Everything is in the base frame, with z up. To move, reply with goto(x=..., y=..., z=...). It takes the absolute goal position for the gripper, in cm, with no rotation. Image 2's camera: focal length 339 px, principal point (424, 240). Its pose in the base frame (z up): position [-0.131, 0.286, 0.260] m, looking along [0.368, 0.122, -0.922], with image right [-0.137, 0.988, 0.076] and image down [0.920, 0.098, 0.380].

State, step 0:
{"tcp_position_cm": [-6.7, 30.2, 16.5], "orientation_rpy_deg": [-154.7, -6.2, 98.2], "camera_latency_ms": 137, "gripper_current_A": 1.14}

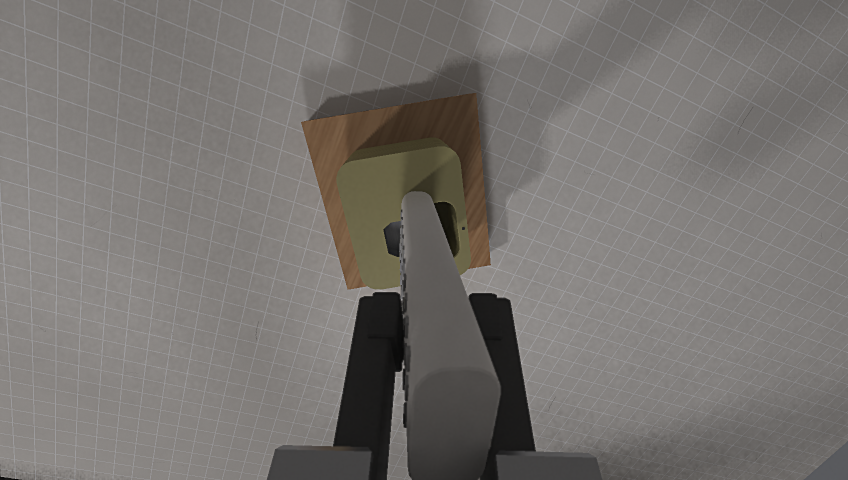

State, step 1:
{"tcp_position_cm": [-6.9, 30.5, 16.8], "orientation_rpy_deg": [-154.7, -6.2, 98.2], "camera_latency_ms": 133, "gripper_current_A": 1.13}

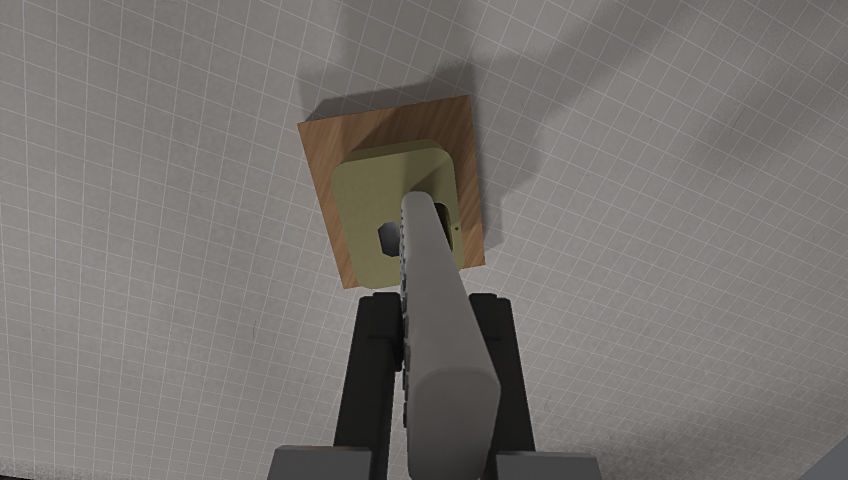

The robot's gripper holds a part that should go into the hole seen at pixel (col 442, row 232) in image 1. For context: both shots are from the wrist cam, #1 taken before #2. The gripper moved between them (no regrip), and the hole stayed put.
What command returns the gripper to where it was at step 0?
goto(x=-6.7, y=30.2, z=16.5)

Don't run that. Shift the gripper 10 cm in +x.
goto(x=3.1, y=30.5, z=16.8)
